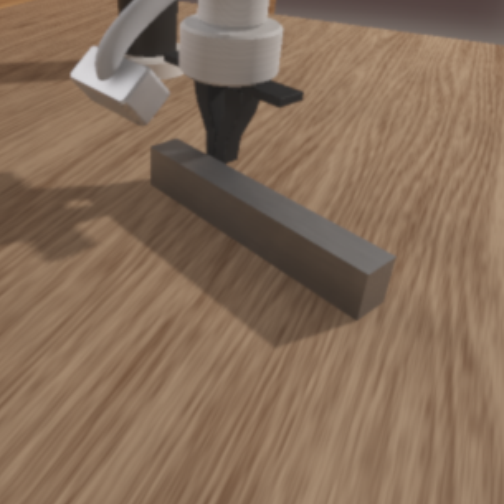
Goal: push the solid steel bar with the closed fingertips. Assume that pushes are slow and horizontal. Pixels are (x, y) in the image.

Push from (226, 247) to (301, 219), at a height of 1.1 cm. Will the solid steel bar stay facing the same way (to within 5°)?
No.
